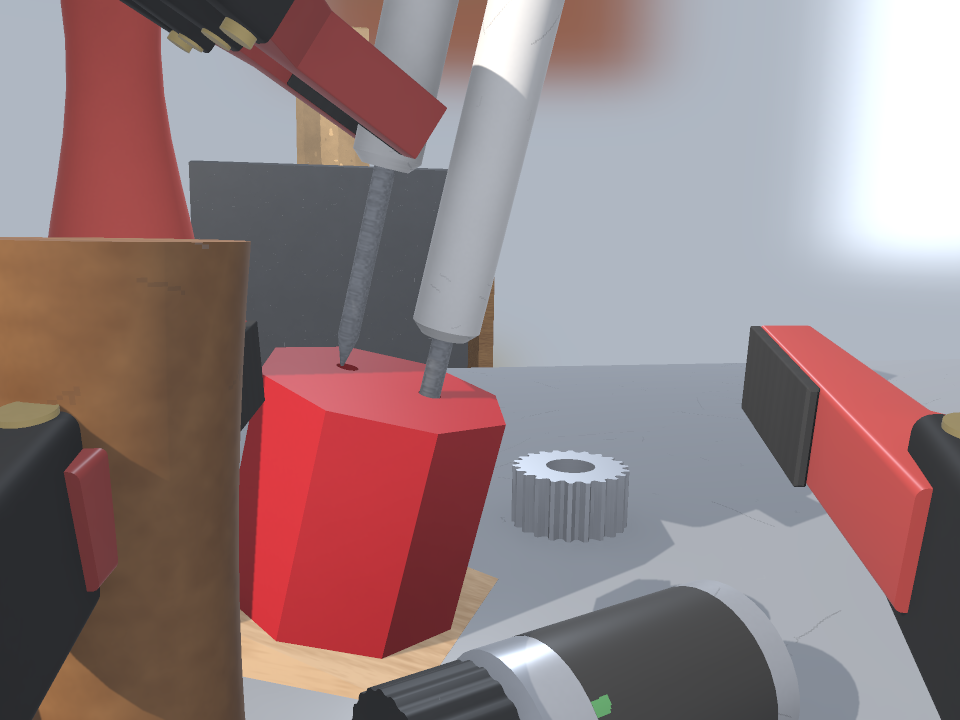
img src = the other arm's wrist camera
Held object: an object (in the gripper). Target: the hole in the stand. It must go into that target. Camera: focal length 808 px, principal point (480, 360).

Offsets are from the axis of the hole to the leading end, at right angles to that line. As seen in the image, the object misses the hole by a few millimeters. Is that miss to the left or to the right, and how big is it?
To the left, 1.1 mm
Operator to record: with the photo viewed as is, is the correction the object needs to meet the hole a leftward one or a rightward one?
Rightward
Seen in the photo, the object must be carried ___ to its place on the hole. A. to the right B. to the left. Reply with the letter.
A
